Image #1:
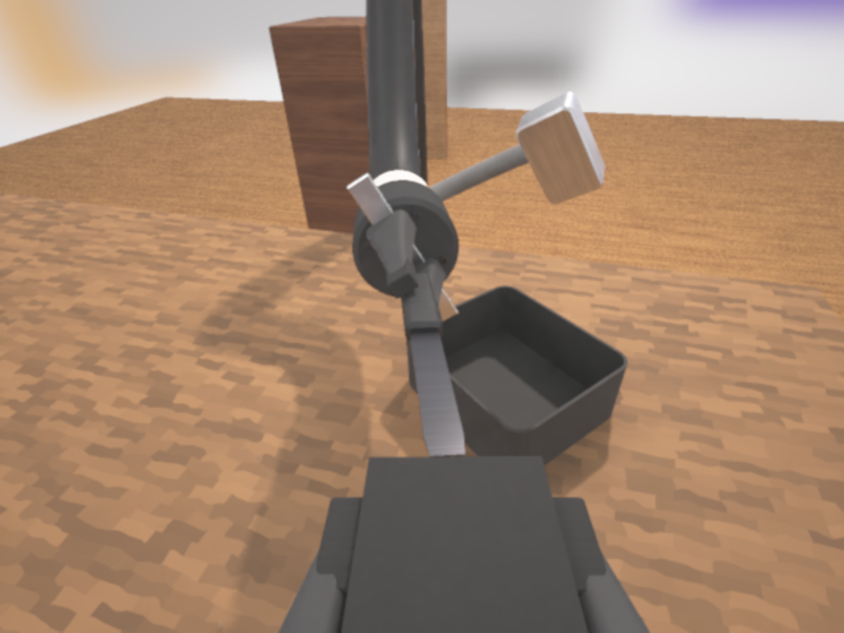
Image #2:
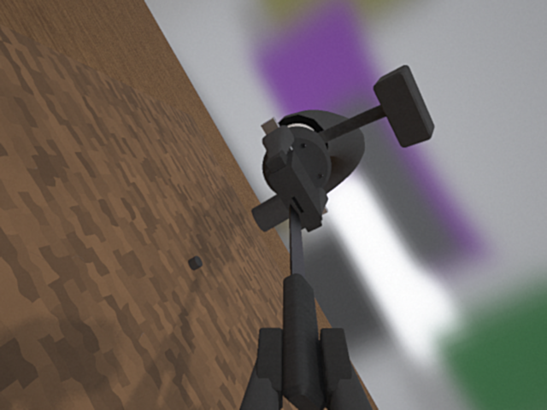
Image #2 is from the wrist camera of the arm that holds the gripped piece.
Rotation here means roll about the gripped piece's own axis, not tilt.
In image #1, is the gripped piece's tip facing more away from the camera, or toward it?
Toward
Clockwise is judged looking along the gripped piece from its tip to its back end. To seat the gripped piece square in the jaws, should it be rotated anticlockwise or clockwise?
Anticlockwise
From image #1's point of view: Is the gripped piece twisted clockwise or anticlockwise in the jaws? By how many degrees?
32.0° clockwise
